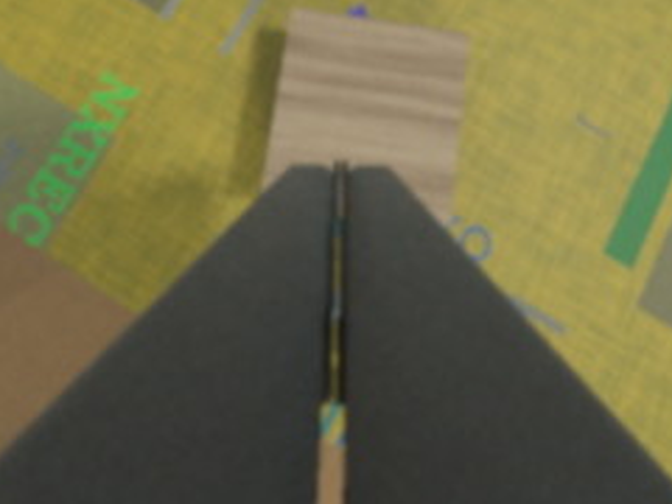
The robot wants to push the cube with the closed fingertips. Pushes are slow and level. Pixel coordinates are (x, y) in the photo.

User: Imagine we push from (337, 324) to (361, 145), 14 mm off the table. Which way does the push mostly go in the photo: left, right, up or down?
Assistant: up

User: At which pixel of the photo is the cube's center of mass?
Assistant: (366, 116)

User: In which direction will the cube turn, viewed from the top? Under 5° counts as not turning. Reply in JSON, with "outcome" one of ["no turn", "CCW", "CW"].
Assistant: {"outcome": "no turn"}
